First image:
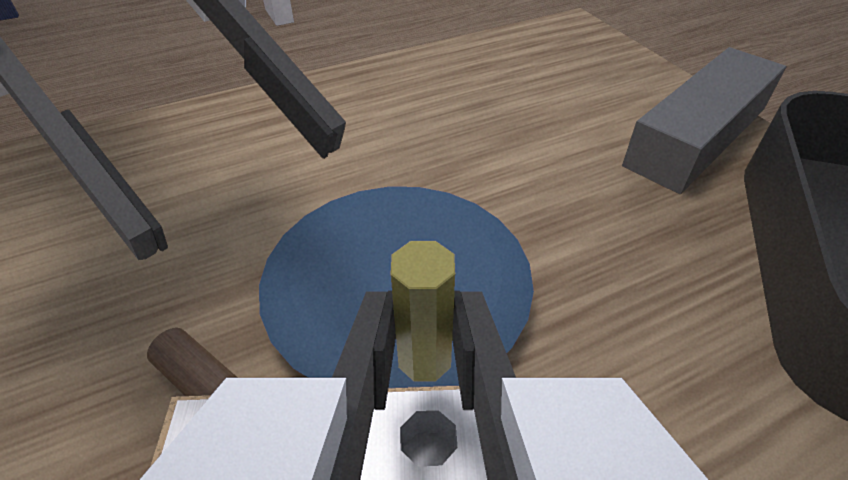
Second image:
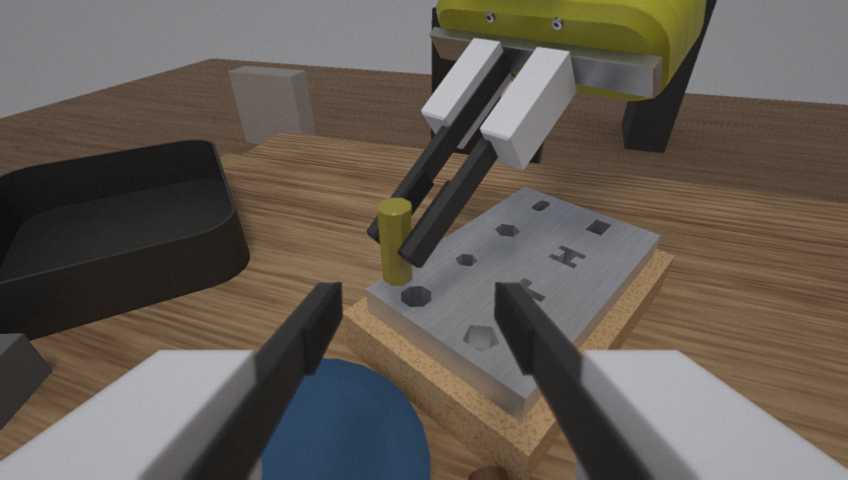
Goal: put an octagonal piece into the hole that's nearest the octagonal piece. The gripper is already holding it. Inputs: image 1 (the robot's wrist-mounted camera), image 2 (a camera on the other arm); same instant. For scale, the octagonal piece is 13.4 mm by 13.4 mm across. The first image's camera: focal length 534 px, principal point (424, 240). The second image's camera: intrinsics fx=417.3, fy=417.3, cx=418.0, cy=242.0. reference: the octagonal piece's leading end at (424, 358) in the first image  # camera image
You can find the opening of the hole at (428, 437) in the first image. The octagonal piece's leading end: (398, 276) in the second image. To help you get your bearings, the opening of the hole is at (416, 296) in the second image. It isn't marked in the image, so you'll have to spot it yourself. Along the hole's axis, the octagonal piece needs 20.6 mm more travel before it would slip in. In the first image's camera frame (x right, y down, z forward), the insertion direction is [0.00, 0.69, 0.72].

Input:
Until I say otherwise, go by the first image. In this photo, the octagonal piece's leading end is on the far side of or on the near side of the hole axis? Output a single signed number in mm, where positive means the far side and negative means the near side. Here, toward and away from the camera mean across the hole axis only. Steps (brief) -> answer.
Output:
The first image: tip at (424, 358), hole at (428, 437)
The second image: tip at (398, 276), hole at (416, 296)
Let g be the gap along the axis, d the offset away from the first image's camera, and s the offset to the right in the first image
s ≈ -1.0 mm
In the first image it looks 19.2 mm out along the axis: 0.4 g + 0.92 d + 0.01 s = 19.2
In the second image it looks 9.2 mm out along the axis: 0.74 g - 0.46 d + 0.49 s = 9.2
Solving: g = 20.5 mm, d = 12.0 mm
Final answer: 12.0
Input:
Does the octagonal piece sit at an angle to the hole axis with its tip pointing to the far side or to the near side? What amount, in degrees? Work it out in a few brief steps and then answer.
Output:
If it were straight, the octagonal piece would be seen about 31° from end-on
It's seen about 32° from end-on
Its rear end leans 32 - 31 = 1° to the far side, so its tip points to the near side
Final answer: Near side, 1°
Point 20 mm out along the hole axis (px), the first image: (428, 402)
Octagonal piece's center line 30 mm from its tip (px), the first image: (423, 285)
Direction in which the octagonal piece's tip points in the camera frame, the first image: [0.01, 0.70, 0.72]
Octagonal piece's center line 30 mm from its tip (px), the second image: (395, 221)
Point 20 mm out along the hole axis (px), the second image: (415, 264)
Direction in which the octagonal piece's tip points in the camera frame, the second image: [0.01, 0.81, 0.58]
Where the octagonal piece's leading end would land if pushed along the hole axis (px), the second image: (399, 309)
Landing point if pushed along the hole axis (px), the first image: (425, 396)
